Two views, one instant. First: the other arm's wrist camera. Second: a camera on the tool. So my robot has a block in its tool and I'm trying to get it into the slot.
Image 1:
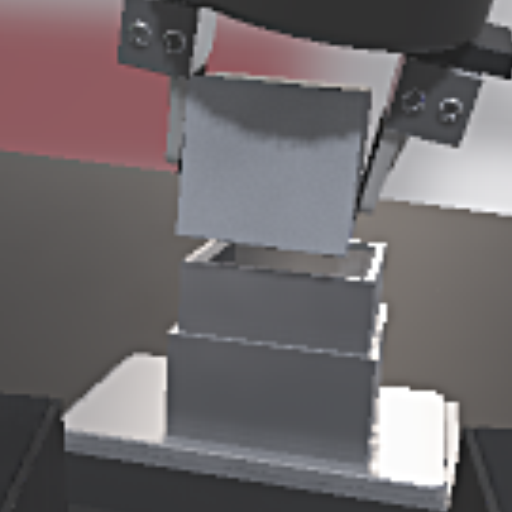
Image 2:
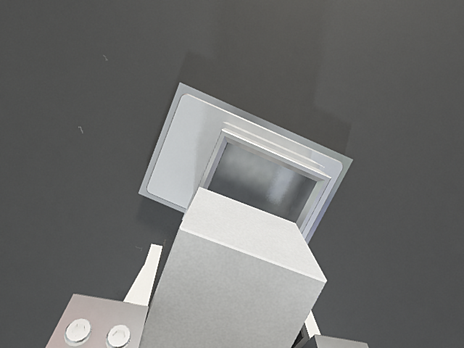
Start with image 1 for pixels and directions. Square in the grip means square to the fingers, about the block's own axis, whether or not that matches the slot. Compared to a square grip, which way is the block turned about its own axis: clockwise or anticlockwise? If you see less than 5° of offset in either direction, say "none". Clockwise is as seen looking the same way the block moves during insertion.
none
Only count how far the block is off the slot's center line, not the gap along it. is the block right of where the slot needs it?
no
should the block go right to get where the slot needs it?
yes
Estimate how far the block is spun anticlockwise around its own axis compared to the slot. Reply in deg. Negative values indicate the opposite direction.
2
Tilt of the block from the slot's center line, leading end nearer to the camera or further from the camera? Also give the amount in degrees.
Further, 1°
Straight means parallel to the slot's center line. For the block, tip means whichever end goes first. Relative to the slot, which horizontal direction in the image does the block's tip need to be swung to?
Right
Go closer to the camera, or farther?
Farther.
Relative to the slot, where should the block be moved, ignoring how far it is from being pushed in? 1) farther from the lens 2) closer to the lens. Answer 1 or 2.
1
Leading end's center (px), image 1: (272, 231)
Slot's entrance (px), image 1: (291, 251)
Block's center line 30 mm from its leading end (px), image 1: (284, 112)
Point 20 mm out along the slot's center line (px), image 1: (296, 179)
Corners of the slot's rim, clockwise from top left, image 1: (200, 259), (236, 231), (371, 245), (359, 275)
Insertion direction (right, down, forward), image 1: [-0.06, 0.98, 0.20]
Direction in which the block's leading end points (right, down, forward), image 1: [-0.09, 0.97, 0.22]
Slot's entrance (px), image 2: (252, 206)
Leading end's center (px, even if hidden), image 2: (229, 248)
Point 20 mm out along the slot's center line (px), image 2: (254, 224)
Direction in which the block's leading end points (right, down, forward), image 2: [0.01, -0.22, 0.98]
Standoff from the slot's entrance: 8.6 mm
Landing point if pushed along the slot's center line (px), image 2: (230, 239)
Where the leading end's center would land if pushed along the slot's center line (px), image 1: (270, 263)
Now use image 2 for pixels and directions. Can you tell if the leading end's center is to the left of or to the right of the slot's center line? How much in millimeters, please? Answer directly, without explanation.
Left, 9.1 mm
